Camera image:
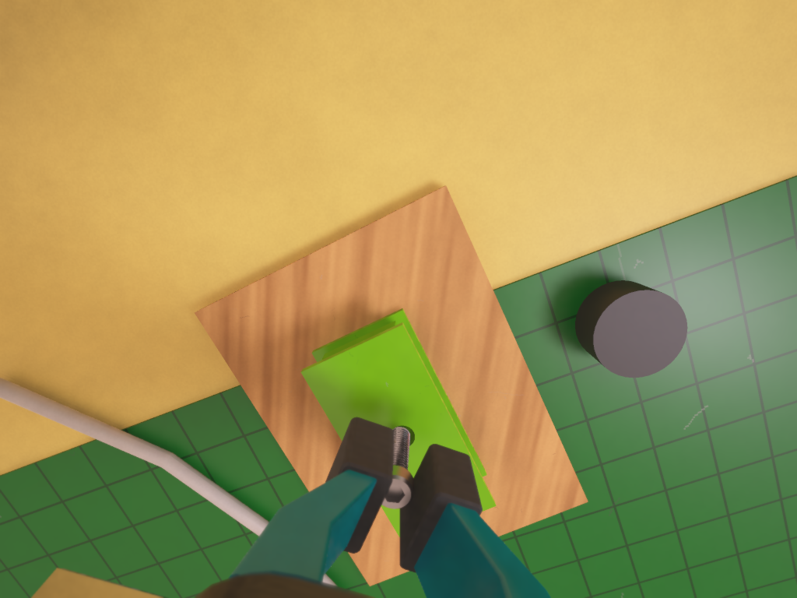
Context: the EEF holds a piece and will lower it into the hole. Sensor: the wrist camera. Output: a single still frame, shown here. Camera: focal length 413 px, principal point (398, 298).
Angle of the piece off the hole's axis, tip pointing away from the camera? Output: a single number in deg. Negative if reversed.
1

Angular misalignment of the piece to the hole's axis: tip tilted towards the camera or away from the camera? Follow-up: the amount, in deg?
away, 1 deg

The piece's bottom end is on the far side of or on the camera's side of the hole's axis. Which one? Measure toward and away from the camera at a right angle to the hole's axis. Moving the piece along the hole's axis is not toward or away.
camera's side

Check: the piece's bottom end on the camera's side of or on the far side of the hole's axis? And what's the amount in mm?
camera's side, 0.8 mm

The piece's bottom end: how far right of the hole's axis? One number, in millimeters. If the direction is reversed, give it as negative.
-0.6

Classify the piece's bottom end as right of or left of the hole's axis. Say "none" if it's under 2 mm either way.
none
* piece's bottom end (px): (400, 435)
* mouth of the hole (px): (402, 436)
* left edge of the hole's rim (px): (389, 436)
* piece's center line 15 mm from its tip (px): (396, 468)
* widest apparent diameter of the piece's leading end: 20 px
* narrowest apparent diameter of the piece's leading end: 18 px
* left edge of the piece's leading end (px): (390, 434)
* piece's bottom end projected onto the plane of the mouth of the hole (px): (400, 434)
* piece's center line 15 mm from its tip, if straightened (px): (399, 469)
